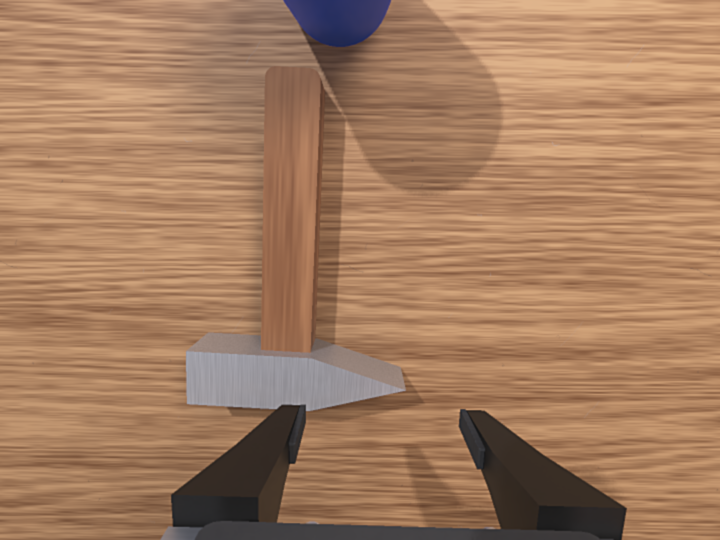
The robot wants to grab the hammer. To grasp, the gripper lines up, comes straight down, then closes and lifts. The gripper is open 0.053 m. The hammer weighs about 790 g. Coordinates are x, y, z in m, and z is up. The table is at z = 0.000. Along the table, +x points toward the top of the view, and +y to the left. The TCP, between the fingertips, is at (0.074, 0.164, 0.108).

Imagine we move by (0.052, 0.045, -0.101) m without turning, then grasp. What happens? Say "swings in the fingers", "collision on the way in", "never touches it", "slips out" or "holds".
swings in the fingers

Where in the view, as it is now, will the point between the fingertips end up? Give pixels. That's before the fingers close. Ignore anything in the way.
(296, 239)

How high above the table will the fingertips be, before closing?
0.007 m

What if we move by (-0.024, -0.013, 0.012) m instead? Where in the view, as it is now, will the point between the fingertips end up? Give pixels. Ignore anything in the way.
(423, 504)

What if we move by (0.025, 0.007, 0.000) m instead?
(362, 347)

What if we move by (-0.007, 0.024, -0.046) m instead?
(325, 374)

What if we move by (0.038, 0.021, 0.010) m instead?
(315, 317)

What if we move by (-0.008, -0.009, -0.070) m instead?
(392, 358)

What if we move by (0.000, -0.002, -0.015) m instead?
(386, 394)

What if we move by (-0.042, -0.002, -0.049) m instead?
(380, 439)

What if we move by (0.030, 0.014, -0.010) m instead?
(343, 323)
